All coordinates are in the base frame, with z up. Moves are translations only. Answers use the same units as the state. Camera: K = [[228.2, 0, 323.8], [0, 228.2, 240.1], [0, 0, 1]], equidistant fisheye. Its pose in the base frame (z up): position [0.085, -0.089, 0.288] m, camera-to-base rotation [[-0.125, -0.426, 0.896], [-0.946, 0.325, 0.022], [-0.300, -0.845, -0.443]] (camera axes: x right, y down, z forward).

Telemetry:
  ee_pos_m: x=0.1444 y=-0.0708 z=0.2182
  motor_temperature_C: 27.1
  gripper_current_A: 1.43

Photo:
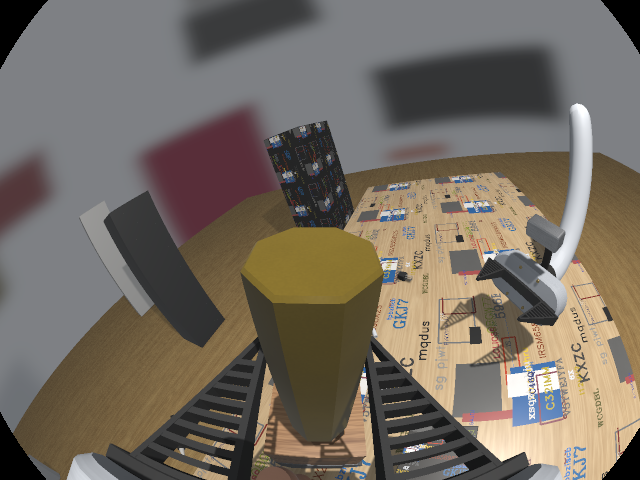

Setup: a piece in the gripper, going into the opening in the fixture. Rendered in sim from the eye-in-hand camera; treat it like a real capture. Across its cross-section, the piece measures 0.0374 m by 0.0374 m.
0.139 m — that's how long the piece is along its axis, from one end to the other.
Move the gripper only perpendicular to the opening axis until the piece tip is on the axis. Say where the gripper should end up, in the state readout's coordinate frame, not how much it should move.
x=0.1541 y=-0.0744 z=0.2175
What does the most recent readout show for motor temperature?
27.1 C
